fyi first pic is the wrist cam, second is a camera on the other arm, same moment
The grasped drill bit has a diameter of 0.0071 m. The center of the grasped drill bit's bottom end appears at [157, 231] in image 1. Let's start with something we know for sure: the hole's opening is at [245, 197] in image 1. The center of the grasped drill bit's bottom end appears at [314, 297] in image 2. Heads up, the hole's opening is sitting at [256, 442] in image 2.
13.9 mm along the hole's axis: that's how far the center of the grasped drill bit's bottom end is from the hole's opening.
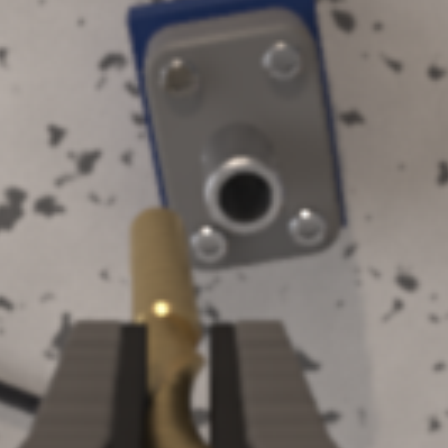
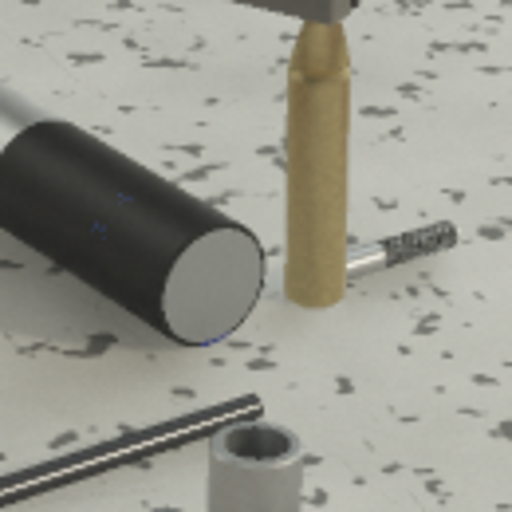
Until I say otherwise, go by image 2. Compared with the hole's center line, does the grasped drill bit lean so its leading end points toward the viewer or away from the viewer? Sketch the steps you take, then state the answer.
If it were straight, the grasped drill bit would be seen about 63° from end-on
It's seen about 61° from end-on
Its tail end leans 63 - 61 = 2° toward the viewer, so its leading end points away from the viewer
So: away
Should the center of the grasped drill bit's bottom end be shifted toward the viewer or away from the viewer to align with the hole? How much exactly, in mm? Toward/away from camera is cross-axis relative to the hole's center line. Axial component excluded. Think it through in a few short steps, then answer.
Image 2: leading end at [314, 297], hole at [256, 442]
Image 1: leading end at [157, 231], hole at [245, 197]
Let g be the gap along the axis, d the offset away from image 2's camera, and s the offset to the right in image 2
s ≈ 6.0 mm
In image 2 it looks 17.2 mm out along the axis: 0.87 g + 0.49 d = 17.2
In image 1 it looks -11.7 mm across the axis (right is positive): -0.95 d - 0.3 s = -11.7
Solving: g = 13.9 mm, d = 10.4 mm
So: 10.4 mm toward
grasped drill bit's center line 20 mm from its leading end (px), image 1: [163, 298]
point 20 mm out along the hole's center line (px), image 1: [254, 253]
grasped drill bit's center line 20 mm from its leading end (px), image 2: [317, 143]
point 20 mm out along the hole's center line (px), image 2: [263, 288]
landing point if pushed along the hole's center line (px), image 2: [309, 402]
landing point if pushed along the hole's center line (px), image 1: [159, 194]
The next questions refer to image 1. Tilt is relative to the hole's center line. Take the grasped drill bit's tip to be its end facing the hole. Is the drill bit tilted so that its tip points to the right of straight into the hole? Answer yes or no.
no
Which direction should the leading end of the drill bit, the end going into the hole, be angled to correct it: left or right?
right
